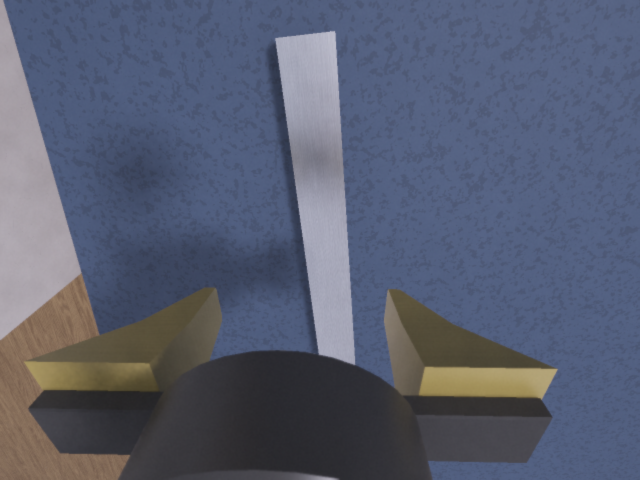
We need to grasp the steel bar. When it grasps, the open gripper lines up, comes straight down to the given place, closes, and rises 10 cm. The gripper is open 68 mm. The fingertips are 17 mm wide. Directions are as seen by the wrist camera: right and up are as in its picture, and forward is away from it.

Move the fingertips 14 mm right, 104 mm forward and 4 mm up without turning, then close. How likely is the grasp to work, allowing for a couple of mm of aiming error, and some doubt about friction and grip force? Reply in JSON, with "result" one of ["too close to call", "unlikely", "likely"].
{"result": "likely"}

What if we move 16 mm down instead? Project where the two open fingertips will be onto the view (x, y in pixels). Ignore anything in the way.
[219, 342] and [385, 344]

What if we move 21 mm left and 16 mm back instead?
[146, 312] and [336, 314]
